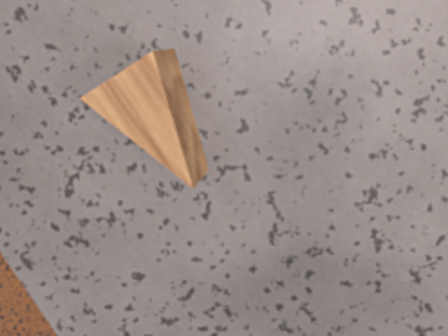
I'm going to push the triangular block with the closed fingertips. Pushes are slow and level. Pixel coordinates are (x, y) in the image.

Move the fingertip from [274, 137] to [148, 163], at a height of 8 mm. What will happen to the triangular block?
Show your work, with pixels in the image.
In the image, it goes mostly left.
The center of mass is at [154, 109]. Projected to the push's height, it's at [161, 105].
The push's line passes below the center of mass.
Pushing left, below the center of mass, turns it clockwise.
Answer: It slides, and turns clockwise by about 70° (seen from above).
